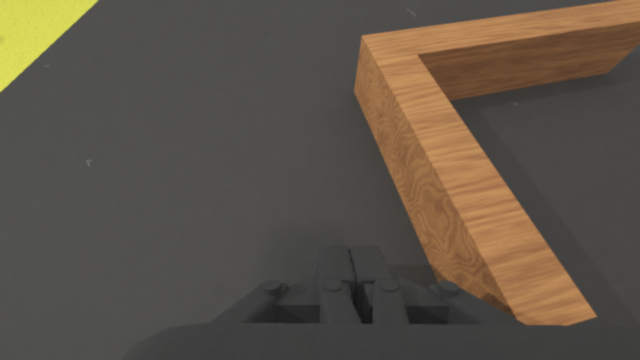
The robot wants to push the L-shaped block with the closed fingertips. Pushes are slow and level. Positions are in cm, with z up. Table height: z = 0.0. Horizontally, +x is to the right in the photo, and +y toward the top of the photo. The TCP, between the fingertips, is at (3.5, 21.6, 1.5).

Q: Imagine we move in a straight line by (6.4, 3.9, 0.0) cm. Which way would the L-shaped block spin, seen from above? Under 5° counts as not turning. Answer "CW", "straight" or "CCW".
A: CCW

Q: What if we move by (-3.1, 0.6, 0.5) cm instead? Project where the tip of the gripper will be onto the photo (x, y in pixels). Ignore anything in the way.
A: (258, 245)

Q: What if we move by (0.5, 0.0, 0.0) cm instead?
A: (361, 268)
